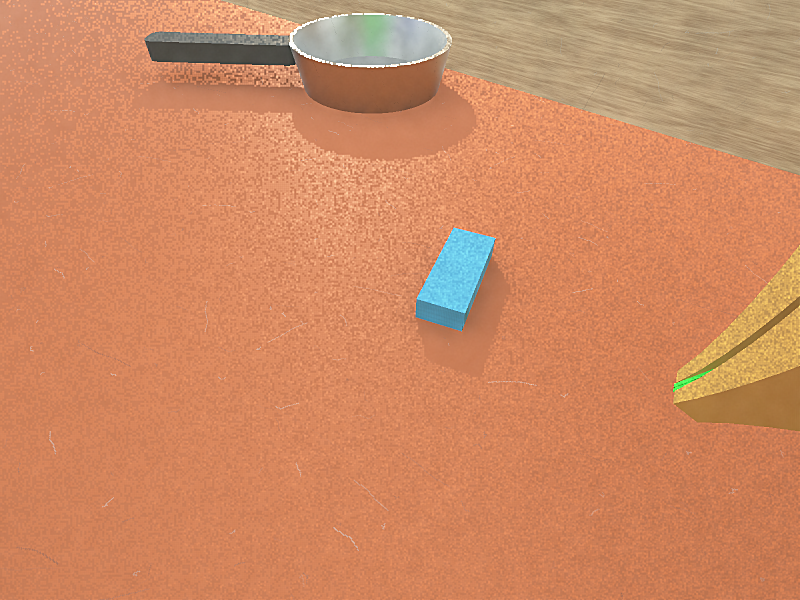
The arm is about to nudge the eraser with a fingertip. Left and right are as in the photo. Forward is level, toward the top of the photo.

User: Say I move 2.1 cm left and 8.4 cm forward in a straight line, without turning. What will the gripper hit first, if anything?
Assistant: Nothing
